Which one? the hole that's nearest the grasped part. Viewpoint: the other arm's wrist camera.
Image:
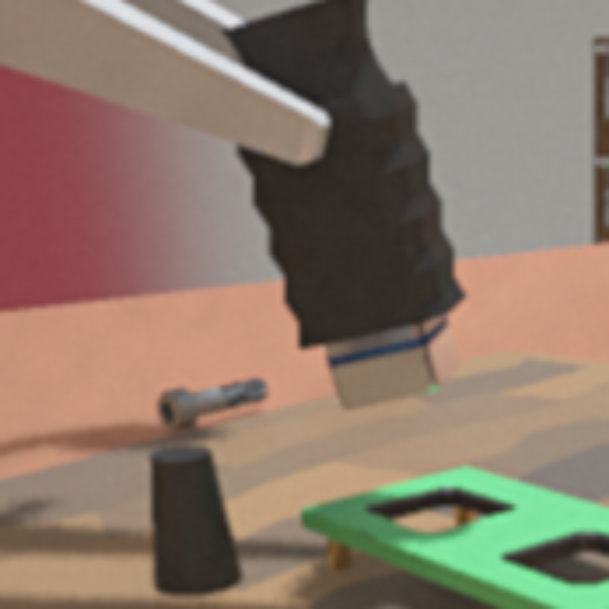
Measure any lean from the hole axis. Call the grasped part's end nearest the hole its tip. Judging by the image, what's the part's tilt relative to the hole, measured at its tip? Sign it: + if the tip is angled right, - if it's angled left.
12.4°
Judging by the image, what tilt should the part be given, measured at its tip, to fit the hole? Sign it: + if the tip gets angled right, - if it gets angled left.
-12.4°
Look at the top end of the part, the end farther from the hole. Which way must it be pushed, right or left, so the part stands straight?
Right
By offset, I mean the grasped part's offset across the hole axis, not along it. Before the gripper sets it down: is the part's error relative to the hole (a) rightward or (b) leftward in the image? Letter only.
b
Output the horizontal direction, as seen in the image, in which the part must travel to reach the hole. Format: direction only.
right
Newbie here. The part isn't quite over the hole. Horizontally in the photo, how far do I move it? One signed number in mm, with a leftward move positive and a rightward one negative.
-6 mm
